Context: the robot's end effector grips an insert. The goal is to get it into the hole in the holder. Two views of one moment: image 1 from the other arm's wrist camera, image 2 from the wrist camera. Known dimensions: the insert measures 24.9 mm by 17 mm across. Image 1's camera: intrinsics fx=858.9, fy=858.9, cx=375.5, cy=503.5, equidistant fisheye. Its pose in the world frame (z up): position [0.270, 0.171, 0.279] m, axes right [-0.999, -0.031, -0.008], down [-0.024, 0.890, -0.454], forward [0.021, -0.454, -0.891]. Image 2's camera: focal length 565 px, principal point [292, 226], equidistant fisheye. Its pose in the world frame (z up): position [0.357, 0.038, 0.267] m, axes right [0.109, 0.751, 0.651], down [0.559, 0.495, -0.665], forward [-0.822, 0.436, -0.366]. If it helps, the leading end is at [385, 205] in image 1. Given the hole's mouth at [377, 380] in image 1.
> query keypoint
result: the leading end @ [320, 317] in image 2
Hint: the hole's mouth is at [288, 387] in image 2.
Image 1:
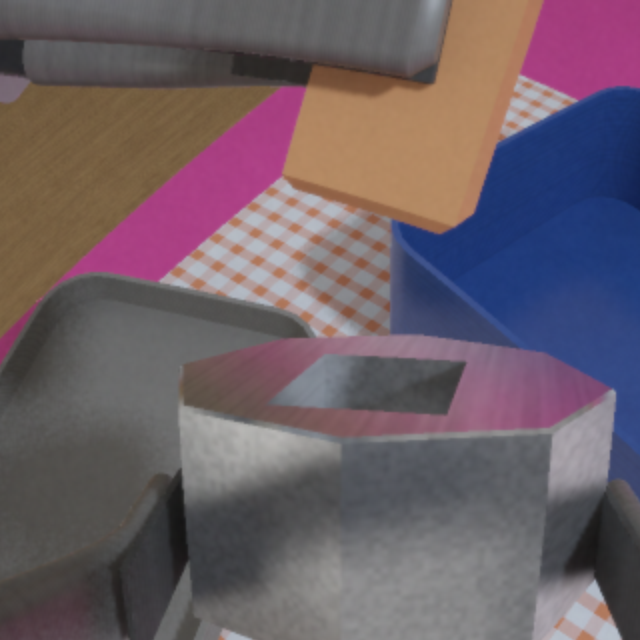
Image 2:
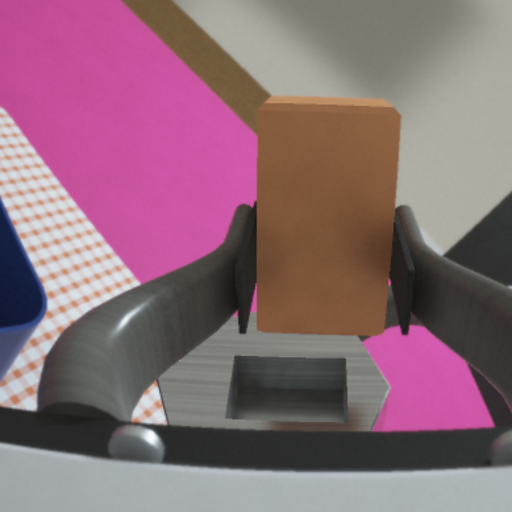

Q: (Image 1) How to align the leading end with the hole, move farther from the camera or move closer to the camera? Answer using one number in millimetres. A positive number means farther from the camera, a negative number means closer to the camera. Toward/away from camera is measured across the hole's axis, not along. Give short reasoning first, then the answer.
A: Image 1: leading end at [385, 205], hole at [377, 380]
Image 2: leading end at [320, 317], hole at [288, 387]
Let g be the gap along the axis, d the offset away from image 1's camera, and s the offset to the right in image 1
s ≈ 0.7 mm
In image 1 it looks 18.9 mm out along the axis: 0.97 g + 0.23 d = 18.9
In image 2 it looks 6.9 mm across the axis (right is positive): -0.99 d - 0.11 s = 6.9
Solving: g = 21.2 mm, d = -7.0 mm
Final answer: 7.0
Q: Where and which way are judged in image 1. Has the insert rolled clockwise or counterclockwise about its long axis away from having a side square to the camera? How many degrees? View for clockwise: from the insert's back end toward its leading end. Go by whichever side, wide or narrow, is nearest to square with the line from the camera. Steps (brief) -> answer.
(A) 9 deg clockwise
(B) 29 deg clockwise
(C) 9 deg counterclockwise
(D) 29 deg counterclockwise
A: Across its leading end, its midline runs from [322, 186] to [451, 226]
Square to the camera, that would run from [320, 186] to [451, 225]
So it's rolled about 9° clockwise
Final answer: A
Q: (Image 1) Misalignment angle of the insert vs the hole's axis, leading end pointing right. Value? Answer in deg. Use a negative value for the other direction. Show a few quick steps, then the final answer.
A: Leading end at [385, 205]
10 mm back along its center line: [413, 117]
If it were straight, that would be at [387, 113]
The difference has a component of 25.8 px right
At about 9.52 px/mm, that's 25.8 / 9.52 = 2.7 mm
Its back end leans asin(2.7 / 10) = 16° that way, so its leading end points left
Final answer: -16
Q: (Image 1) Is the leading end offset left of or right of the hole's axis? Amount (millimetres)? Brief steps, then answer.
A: Leading end at [385, 205], hole at [377, 380]
Gap along the axis ≈ 21.1 mm
Pushed straight in, it lands at [382, 394]
Its miss has a component of 5.7 px right
Scale that way ≈ 8.63 px/mm
Offset = 5.7 / 8.63 = 0.7 mm
Final answer: 0.7 mm right
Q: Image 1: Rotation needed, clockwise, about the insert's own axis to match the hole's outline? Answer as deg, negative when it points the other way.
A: 0
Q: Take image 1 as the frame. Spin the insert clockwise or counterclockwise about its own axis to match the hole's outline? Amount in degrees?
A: 0 deg
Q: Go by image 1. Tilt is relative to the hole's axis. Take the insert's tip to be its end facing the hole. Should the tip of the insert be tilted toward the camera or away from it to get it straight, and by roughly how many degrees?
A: Toward the camera, 4°
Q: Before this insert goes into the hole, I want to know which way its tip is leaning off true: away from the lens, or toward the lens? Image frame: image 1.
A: Away from the lens
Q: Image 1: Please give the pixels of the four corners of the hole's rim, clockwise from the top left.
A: [265, 404], [324, 353], [467, 361], [446, 415]
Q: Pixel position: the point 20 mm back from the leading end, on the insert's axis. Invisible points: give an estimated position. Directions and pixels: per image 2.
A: [324, 226]
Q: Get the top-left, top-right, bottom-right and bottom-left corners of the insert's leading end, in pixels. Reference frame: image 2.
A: [269, 300], [370, 303], [376, 335], [263, 332]
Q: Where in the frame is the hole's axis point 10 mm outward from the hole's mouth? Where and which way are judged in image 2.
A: [287, 359]
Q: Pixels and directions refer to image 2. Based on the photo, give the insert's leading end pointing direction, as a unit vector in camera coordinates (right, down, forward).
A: [-0.02, 0.95, 0.31]
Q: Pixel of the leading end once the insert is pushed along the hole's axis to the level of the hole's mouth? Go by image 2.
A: [317, 382]
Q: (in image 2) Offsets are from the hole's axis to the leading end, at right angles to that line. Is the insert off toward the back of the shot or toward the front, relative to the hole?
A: Toward the back
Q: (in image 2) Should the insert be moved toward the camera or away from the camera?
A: toward the camera
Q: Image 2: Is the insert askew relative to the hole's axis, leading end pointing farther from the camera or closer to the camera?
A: closer
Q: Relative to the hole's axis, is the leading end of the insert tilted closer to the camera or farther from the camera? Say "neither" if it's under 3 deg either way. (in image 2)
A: closer
